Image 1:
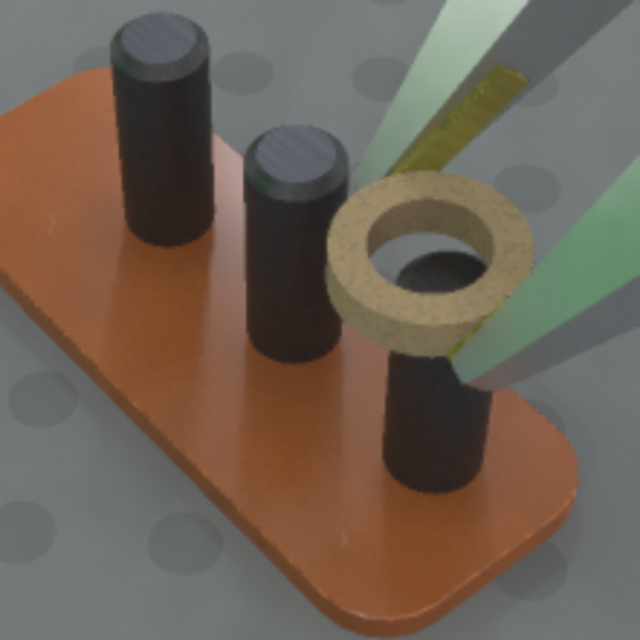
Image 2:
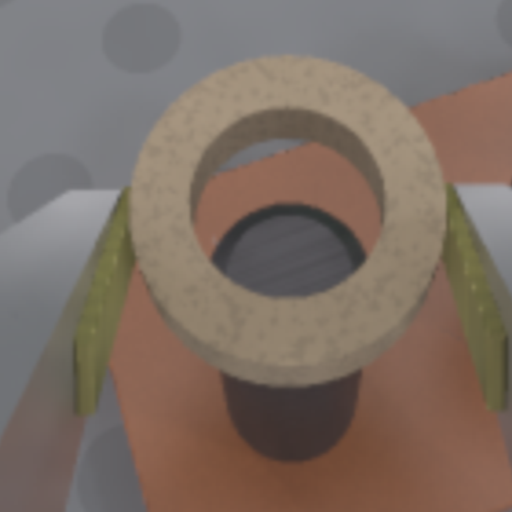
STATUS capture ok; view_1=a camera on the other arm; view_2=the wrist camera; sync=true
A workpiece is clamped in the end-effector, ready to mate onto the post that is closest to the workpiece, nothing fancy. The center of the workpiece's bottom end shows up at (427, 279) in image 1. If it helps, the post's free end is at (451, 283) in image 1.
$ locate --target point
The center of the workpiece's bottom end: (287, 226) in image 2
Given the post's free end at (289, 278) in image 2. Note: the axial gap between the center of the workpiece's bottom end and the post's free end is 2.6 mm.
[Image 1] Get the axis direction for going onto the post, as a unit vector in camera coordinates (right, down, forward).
[0.06, 0.61, 0.79]
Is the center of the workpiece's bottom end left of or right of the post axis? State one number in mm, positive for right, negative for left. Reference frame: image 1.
-3.4
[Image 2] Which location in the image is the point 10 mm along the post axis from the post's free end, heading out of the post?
(289, 240)
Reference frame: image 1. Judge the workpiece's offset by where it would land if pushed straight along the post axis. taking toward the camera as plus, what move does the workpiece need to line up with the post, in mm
-1.9 mm
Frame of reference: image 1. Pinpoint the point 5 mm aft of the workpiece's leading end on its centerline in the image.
(429, 255)
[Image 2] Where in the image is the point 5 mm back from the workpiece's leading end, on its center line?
(287, 206)
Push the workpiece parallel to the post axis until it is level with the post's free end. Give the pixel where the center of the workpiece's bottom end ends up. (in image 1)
(425, 291)
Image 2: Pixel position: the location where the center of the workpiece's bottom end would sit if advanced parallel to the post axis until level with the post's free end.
(288, 236)
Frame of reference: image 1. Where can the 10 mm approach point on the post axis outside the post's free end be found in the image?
(456, 235)
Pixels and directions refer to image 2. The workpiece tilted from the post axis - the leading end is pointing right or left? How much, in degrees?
0.0°
